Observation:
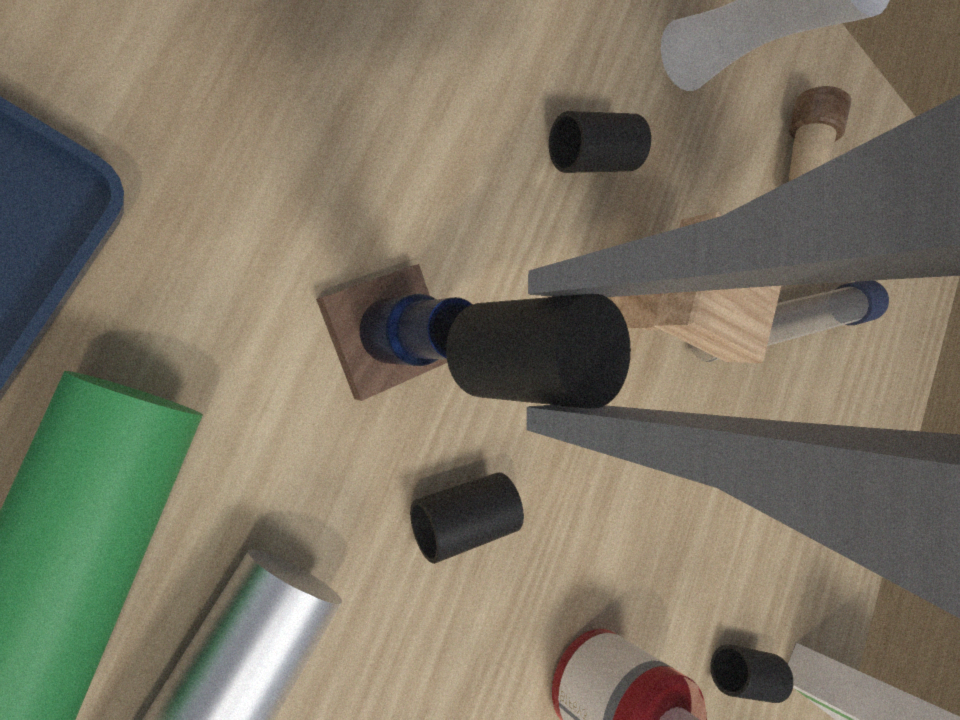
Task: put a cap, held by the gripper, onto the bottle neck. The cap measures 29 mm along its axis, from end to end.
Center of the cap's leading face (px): (483, 350)
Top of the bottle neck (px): (456, 328)
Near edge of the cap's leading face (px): (445, 350)
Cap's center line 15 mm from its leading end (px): (534, 350)
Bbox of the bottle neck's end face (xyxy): [428, 297, 483, 360]
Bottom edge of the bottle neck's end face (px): (456, 360)
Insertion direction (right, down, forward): [-0.49, -0.03, 0.87]
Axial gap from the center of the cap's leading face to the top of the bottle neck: 18.3 mm
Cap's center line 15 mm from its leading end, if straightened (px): (523, 351)
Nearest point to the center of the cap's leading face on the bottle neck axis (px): (497, 327)
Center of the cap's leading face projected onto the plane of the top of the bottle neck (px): (443, 349)
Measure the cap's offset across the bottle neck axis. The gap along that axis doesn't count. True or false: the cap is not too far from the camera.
True
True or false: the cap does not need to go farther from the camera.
False
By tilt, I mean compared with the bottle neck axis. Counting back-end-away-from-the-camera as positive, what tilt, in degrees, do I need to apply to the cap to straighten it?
-10 degrees
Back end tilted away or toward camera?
away
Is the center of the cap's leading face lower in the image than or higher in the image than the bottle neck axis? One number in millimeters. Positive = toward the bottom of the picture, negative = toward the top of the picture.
4.7
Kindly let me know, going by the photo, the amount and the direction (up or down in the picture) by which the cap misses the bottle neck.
Down, 4.7 mm
